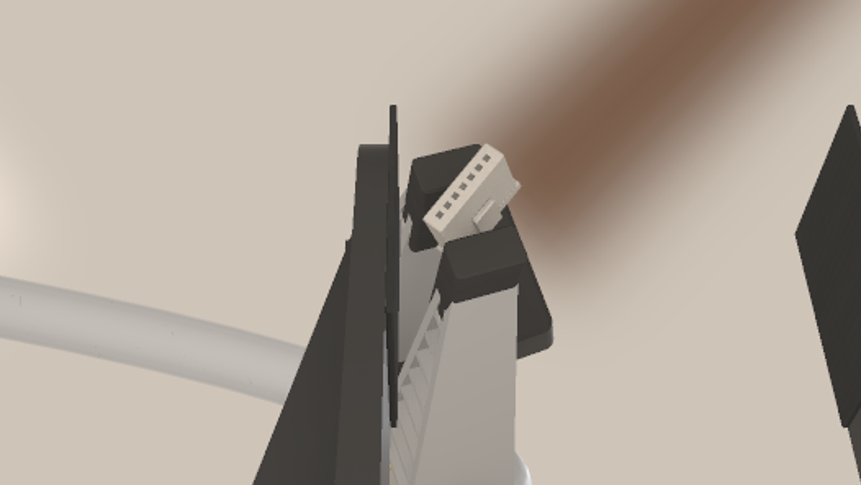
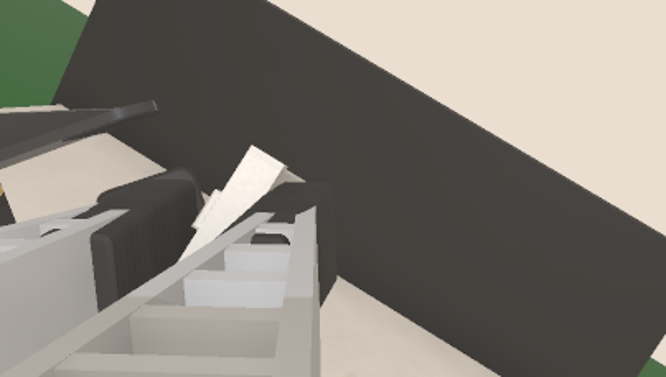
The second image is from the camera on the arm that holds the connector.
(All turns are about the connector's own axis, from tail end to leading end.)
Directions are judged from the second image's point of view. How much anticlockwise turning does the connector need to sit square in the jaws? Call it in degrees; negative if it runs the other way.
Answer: 29.9
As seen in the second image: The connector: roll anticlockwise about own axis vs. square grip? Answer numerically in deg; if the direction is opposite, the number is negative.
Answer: -29.9
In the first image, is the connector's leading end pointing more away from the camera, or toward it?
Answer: Toward
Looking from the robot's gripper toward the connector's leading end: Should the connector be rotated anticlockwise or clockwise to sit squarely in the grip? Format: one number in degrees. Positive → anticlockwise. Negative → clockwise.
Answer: 29.9
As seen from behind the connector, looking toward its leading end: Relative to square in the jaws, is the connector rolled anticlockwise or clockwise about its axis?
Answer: Clockwise
